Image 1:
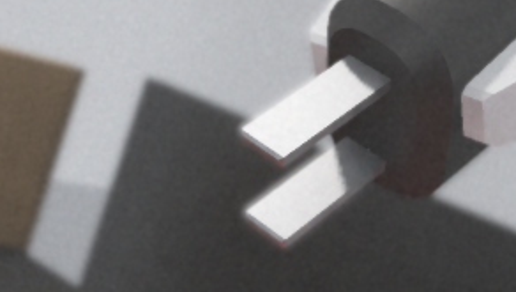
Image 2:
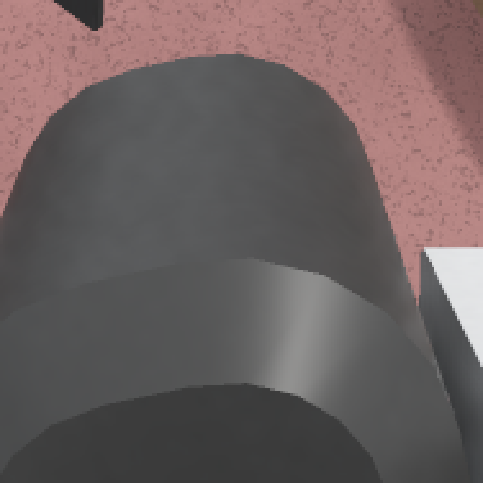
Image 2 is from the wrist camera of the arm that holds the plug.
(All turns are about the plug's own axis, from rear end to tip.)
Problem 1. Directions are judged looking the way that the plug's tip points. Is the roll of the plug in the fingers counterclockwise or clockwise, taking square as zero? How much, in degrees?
counterclockwise, 13 deg

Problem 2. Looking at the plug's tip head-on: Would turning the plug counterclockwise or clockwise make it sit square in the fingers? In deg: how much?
counterclockwise, 13 deg
